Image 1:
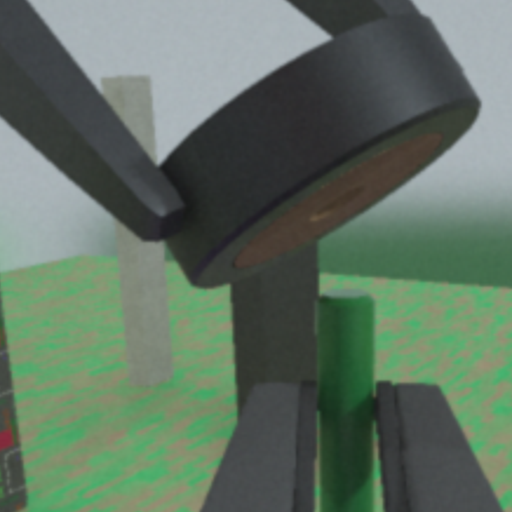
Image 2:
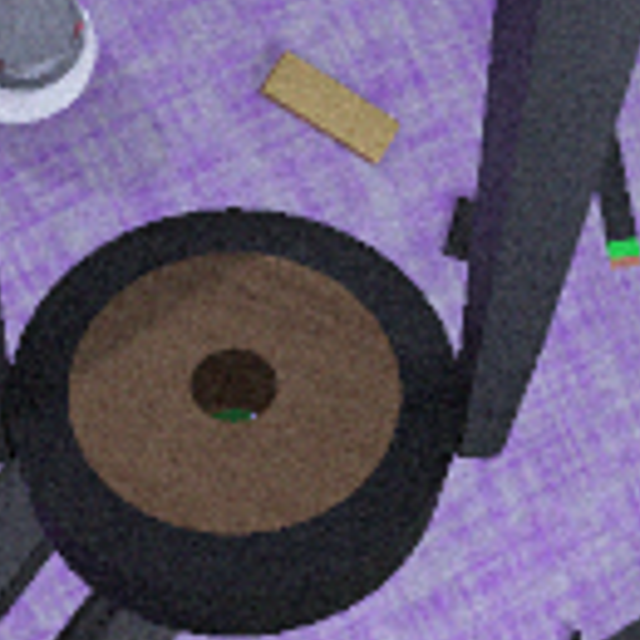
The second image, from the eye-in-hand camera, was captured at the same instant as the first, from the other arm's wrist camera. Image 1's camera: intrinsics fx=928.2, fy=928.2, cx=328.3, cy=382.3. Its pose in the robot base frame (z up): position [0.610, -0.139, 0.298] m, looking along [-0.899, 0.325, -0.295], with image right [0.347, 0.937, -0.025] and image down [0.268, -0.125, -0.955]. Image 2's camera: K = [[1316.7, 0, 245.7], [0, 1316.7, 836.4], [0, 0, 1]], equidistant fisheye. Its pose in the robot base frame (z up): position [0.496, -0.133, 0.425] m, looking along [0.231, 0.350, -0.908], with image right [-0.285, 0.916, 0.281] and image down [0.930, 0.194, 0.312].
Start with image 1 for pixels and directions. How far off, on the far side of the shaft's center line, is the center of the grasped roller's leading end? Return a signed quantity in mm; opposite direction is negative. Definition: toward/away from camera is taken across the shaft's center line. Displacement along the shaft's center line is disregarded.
-2.6
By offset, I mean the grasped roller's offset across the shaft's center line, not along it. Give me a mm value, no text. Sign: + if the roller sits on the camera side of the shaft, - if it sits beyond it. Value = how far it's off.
2.6
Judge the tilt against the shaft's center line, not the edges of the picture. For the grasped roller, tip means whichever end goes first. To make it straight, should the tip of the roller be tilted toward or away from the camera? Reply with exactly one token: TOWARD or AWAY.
AWAY
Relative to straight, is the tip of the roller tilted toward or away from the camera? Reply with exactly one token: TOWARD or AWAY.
TOWARD
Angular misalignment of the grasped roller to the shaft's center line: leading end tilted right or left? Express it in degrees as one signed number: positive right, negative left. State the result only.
30.8
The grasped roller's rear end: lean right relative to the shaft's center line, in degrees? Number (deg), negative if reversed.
-30.8
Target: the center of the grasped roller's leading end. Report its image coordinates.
(338, 203)
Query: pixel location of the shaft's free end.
(345, 292)
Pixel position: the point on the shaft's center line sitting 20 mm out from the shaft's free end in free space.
(344, 151)
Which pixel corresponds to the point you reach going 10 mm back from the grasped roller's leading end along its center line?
(300, 141)
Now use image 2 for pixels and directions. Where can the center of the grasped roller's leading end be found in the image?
(234, 444)
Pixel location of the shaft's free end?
(223, 427)
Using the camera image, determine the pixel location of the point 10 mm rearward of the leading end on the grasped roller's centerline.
(234, 399)
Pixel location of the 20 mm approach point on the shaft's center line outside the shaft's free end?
(275, 433)
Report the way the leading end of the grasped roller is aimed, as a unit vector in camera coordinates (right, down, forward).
[0.00, 0.19, 0.98]
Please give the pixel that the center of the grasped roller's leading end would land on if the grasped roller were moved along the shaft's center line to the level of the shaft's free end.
(204, 439)
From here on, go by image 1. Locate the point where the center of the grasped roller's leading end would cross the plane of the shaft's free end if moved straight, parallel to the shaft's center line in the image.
(338, 296)
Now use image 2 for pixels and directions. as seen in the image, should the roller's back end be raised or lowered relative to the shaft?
it should be lowered.
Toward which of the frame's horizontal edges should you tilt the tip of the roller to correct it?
Toward the top edge
